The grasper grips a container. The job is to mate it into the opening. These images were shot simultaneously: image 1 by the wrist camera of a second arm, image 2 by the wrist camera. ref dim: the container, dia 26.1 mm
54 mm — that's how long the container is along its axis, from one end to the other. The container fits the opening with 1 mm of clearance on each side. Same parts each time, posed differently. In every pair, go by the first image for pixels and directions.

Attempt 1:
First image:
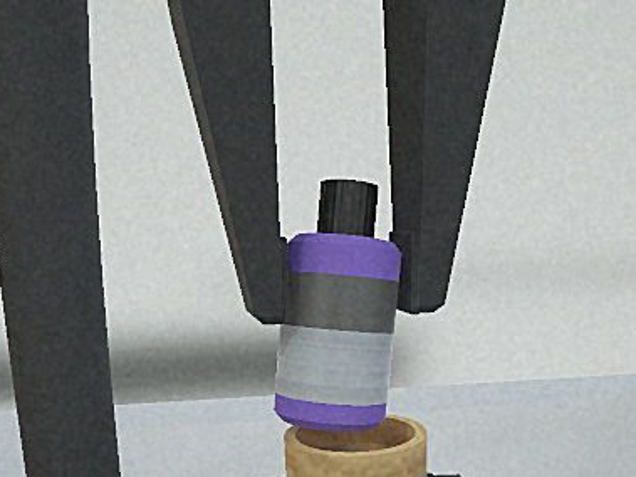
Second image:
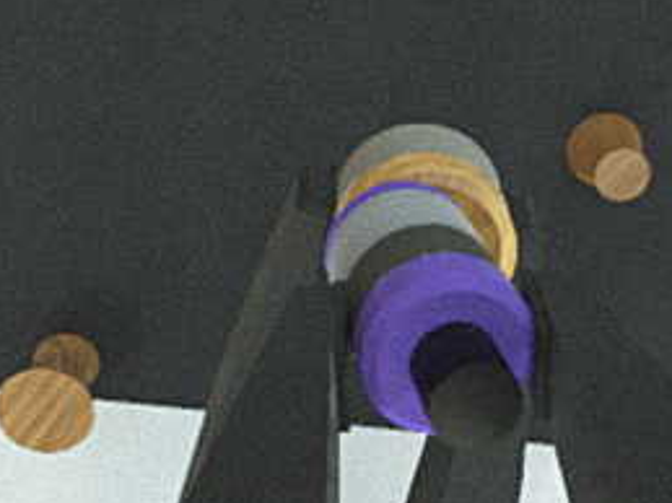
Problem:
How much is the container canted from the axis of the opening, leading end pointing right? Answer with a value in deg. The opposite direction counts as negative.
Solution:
-7
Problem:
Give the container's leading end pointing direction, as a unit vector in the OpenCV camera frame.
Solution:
[-0.09, 0.99, 0.14]

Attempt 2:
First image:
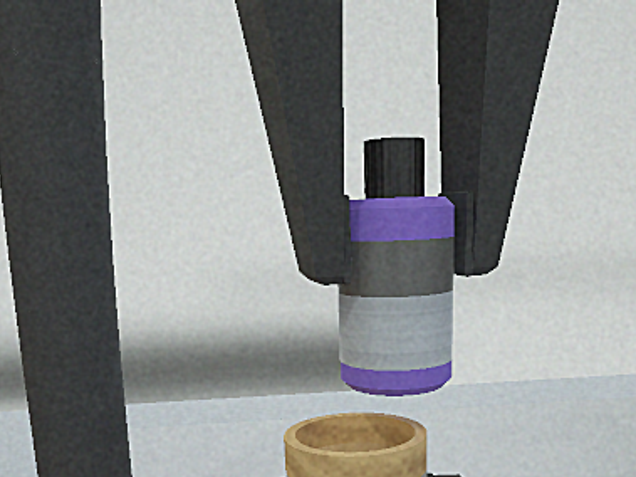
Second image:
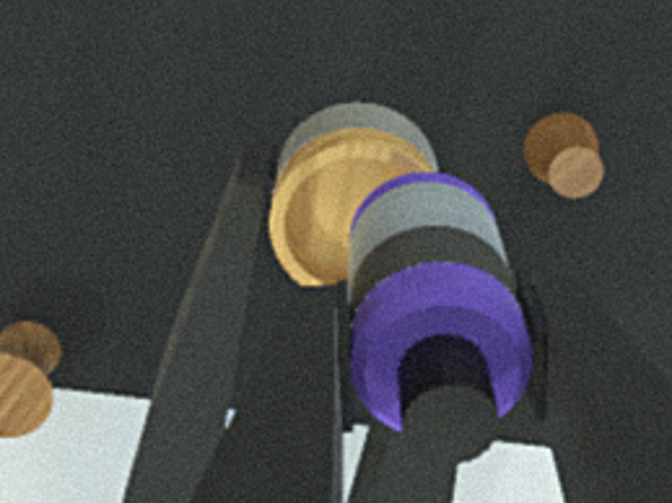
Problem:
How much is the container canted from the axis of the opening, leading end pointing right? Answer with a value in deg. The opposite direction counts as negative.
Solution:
0
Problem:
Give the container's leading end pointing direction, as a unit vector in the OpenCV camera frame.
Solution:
[0.04, 0.96, 0.27]
